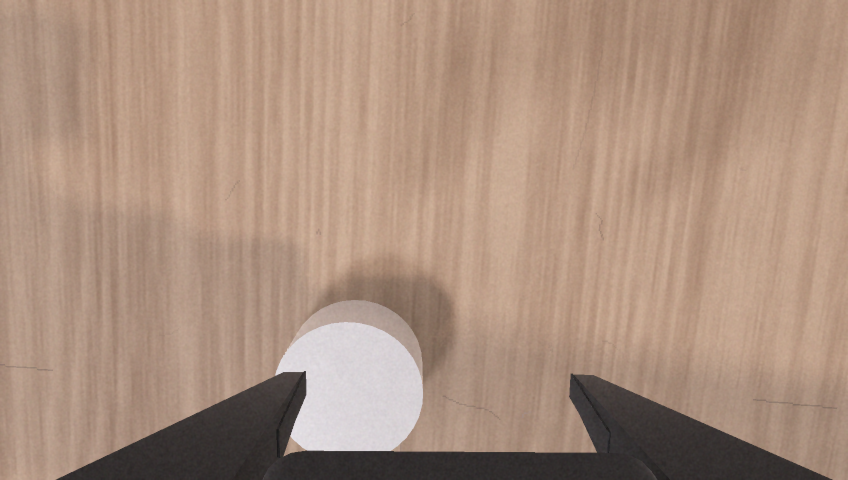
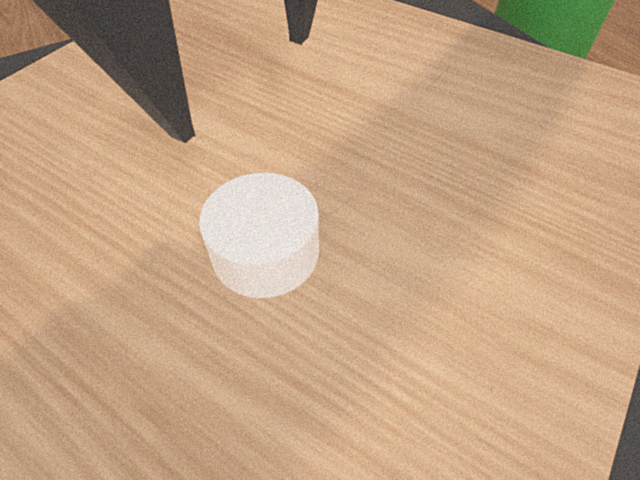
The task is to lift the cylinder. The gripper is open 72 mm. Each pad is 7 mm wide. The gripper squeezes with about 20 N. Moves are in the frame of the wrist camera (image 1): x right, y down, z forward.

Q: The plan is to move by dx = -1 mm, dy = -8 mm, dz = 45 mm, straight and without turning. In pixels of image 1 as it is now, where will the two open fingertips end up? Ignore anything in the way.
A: (330, 328) and (536, 330)

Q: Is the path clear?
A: No.
